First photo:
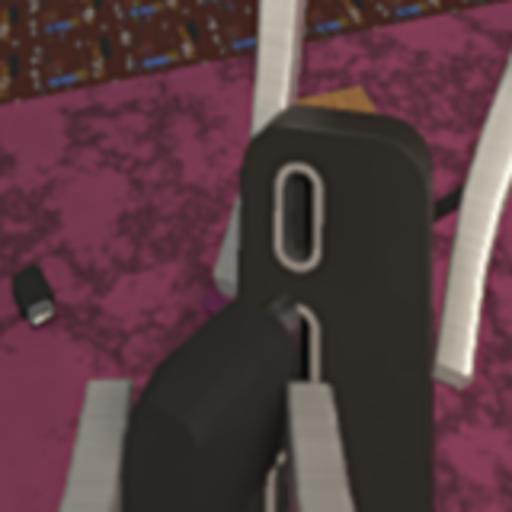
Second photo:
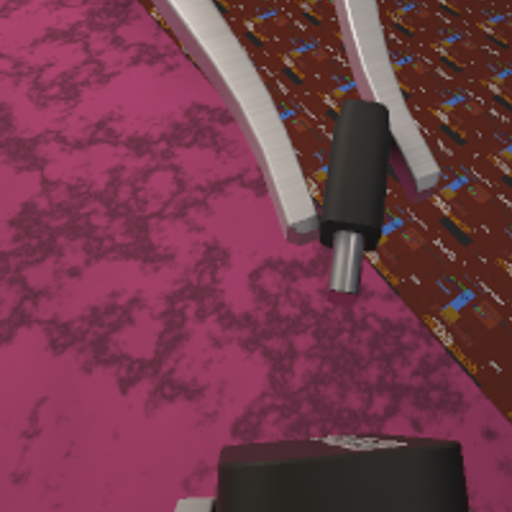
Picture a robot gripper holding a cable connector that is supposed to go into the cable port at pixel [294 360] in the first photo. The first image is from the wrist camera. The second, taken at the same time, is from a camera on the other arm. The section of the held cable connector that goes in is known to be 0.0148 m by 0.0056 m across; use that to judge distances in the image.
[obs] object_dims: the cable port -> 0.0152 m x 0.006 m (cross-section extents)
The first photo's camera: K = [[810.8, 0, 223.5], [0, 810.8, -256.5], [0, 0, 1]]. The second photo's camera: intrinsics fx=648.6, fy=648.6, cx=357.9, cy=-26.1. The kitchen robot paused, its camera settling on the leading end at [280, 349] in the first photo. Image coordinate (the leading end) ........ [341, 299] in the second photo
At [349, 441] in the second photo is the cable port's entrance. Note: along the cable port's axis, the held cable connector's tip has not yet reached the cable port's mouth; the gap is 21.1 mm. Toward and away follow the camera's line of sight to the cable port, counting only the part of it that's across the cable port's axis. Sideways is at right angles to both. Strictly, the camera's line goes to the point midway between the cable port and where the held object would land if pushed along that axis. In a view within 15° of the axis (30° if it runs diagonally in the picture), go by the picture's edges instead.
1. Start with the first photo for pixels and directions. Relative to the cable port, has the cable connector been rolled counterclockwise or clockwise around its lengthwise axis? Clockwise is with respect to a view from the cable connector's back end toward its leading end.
Clockwise

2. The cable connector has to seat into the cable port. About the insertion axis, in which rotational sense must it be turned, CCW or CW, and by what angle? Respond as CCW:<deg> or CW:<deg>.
CCW:6.3

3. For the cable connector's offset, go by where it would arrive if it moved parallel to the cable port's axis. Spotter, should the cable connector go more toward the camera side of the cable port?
No

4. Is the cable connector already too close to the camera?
Yes
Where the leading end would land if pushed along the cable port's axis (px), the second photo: [348, 444]
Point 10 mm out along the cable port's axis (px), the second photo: [346, 374]
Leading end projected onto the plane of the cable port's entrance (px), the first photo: [308, 287]
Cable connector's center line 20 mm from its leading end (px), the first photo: [216, 419]

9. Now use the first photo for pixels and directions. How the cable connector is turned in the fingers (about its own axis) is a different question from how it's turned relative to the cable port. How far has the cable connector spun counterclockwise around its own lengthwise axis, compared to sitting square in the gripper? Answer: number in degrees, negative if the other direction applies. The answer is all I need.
-8.2
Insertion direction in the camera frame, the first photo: [0.30, 0.19, 0.94]
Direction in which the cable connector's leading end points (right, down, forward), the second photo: [-0.12, 0.81, -0.57]
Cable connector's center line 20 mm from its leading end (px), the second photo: [355, 187]

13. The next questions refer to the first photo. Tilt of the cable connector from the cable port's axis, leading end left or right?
Right

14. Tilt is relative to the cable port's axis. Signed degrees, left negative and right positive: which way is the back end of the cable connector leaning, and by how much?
-10.0°
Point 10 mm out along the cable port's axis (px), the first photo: [281, 392]
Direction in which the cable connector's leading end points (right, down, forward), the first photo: [0.47, 0.19, 0.86]
